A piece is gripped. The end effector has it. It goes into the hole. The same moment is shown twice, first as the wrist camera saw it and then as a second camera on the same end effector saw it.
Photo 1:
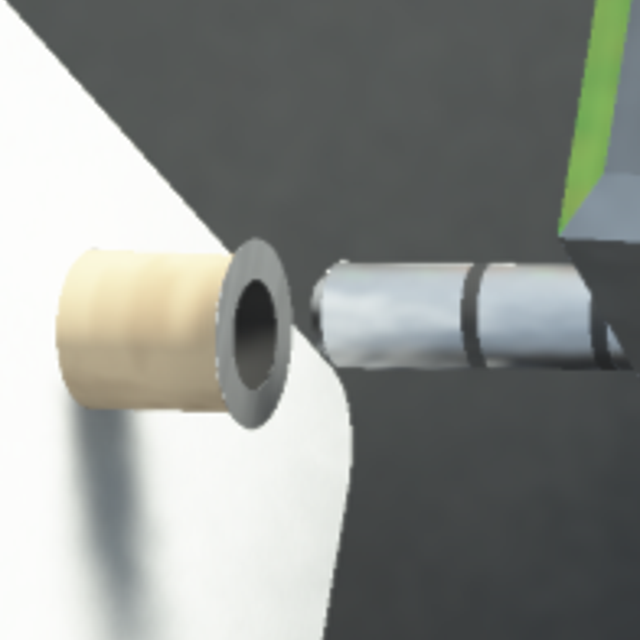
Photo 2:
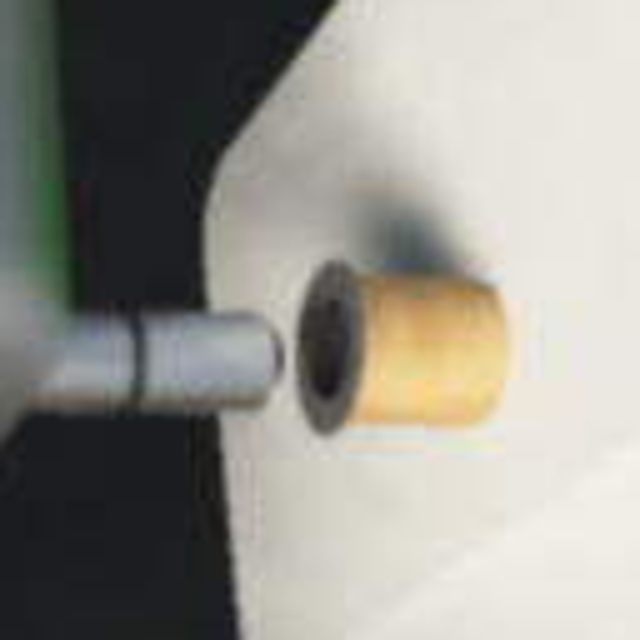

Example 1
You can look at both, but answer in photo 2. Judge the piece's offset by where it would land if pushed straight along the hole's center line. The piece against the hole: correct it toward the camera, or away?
away
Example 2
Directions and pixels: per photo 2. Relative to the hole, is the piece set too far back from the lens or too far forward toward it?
Too far forward toward the lens, 0.8 mm.
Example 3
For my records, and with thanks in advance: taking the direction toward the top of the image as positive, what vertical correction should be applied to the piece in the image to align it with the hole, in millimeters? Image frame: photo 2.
+1.1 mm
